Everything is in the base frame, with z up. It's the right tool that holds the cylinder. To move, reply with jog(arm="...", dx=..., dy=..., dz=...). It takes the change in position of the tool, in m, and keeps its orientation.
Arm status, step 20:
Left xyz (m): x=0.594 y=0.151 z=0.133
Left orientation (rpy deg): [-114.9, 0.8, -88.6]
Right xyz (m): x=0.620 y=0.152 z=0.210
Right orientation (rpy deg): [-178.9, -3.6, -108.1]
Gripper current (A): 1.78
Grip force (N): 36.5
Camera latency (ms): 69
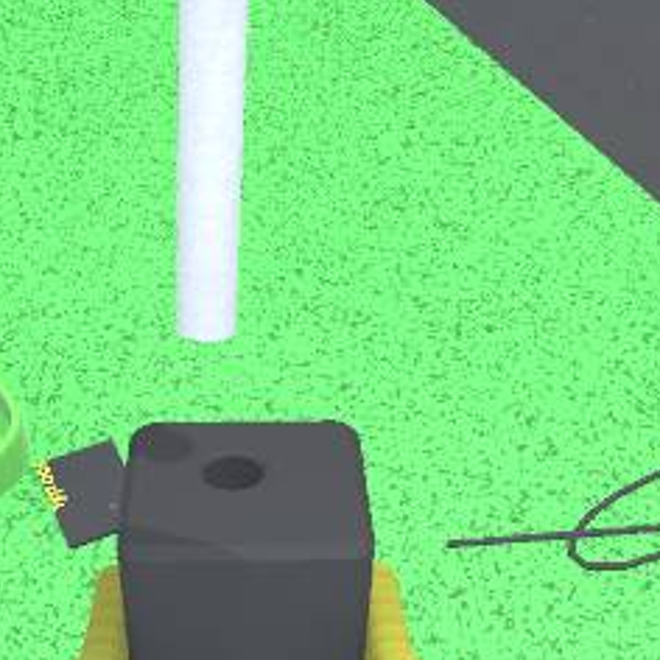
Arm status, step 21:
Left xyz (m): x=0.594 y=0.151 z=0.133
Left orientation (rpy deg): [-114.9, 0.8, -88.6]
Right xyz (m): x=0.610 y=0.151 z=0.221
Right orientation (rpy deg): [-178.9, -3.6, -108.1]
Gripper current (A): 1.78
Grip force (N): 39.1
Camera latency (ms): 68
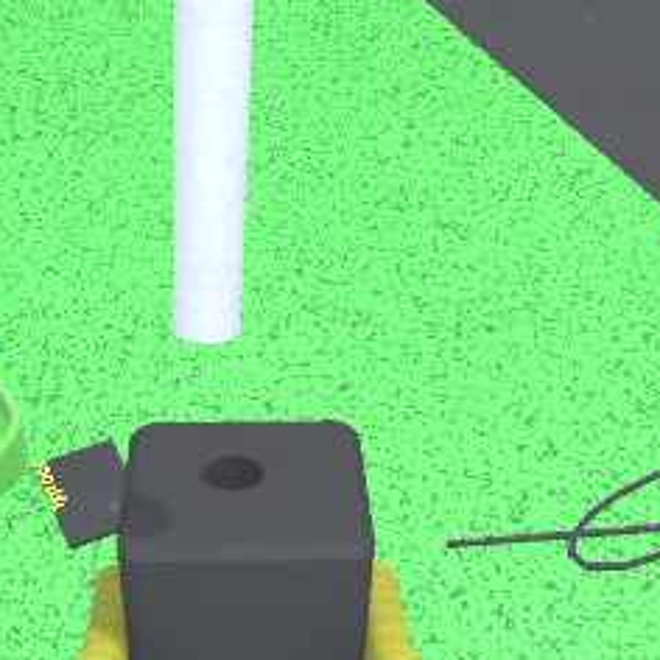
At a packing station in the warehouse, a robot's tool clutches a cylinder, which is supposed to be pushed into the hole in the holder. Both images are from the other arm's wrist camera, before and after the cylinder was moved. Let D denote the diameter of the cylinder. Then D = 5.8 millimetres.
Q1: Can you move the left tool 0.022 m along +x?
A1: jog(arm="left", dx=0.022, dy=0.000, dz=0.000)

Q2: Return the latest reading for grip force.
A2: 39.1 N
